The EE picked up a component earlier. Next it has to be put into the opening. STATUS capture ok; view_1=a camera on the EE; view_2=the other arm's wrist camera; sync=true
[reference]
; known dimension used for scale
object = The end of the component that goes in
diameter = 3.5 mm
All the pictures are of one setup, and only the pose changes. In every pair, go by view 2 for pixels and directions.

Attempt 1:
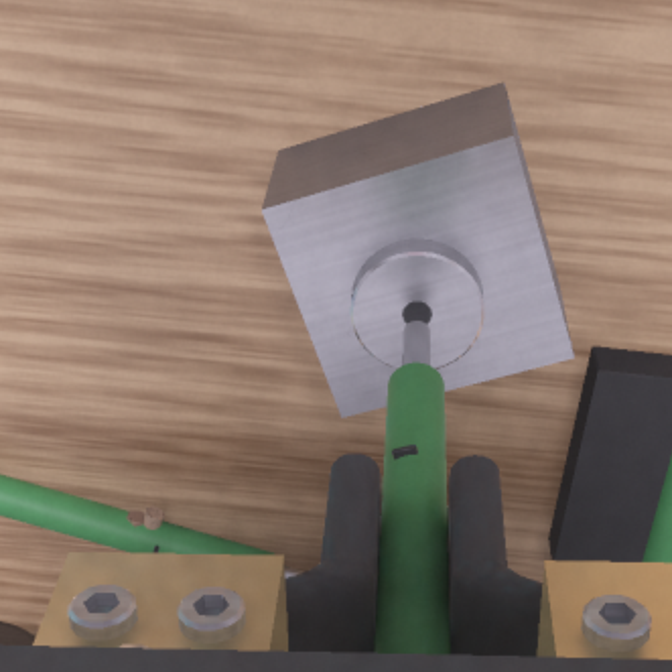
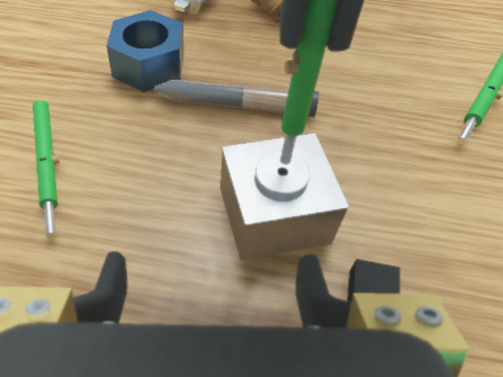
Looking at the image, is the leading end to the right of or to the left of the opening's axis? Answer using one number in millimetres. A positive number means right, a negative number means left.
0.0
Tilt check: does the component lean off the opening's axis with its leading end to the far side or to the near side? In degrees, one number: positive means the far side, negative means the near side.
0
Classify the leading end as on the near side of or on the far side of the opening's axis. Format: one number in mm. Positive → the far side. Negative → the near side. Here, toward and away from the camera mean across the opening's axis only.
0.0
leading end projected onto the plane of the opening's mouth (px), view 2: [282, 171]

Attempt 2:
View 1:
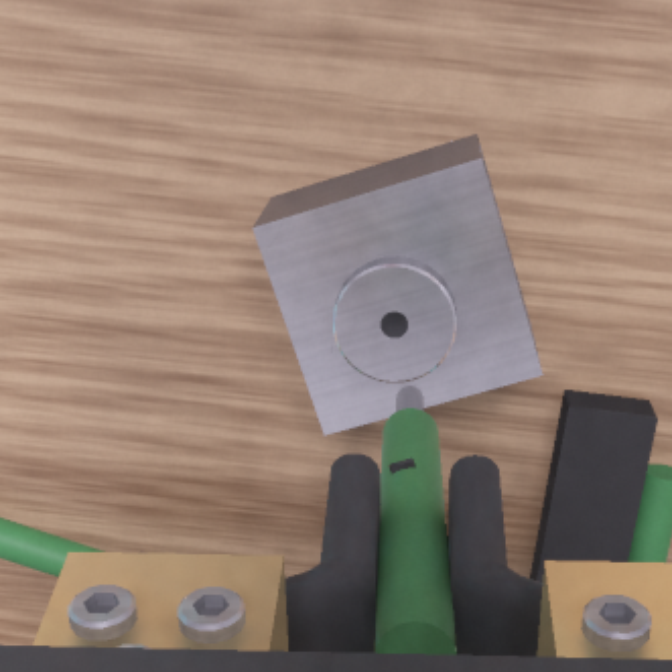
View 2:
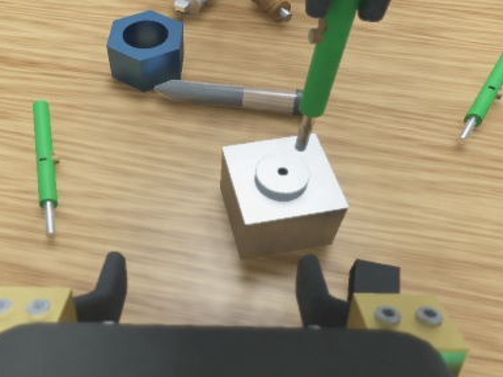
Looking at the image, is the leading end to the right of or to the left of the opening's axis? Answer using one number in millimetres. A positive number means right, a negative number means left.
+3.4
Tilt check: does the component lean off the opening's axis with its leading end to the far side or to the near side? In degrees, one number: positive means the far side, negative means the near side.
-2
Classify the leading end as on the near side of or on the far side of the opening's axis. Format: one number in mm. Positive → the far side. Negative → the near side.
-4.5
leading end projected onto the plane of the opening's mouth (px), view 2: [290, 184]
